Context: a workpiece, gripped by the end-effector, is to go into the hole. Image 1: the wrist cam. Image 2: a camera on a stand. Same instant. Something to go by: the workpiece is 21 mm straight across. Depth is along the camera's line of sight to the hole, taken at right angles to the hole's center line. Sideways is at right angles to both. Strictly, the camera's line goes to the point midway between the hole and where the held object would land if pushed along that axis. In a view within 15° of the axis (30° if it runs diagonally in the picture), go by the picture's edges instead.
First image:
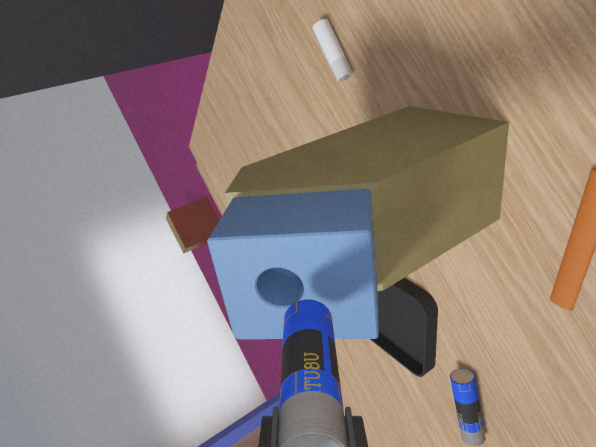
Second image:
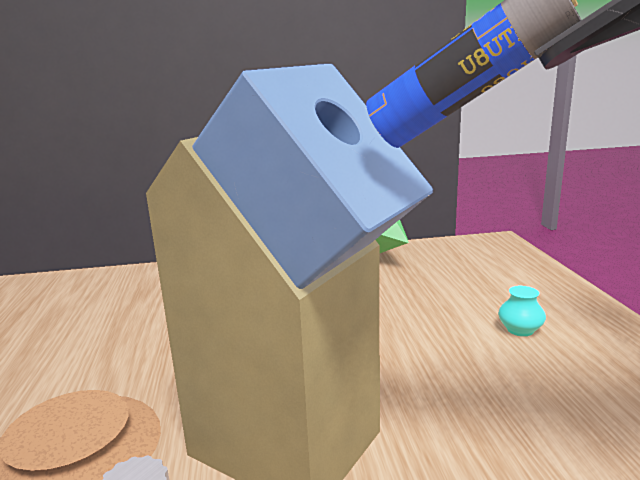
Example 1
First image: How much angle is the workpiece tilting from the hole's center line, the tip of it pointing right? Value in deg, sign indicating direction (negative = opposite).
-6.5
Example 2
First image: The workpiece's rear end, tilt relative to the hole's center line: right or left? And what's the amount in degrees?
Right, 6.5°
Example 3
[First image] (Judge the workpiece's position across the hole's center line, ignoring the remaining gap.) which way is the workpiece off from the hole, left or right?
right
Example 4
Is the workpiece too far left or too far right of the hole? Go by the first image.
right
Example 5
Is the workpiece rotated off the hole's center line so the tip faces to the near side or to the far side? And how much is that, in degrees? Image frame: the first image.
Far side, 9.5°
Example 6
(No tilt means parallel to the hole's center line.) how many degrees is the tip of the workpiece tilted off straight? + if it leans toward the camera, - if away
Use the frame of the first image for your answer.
-9.5°
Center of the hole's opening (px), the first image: (279, 288)
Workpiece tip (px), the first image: (307, 319)
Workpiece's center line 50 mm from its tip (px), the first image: (311, 407)
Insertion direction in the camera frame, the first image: [0.14, -0.50, 0.86]
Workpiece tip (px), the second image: (383, 124)
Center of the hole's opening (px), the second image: (339, 121)
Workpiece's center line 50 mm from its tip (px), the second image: (507, 38)
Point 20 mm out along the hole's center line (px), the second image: (371, 85)
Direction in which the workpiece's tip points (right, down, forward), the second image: [-0.73, 0.43, 0.52]
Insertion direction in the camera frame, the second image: [-0.59, 0.53, 0.61]
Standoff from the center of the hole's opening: 16.2 mm
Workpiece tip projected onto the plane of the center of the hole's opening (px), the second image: (356, 151)
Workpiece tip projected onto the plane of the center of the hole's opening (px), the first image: (312, 295)
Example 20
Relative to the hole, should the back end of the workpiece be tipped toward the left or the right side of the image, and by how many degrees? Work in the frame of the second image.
Toward the left side, 10.6 degrees
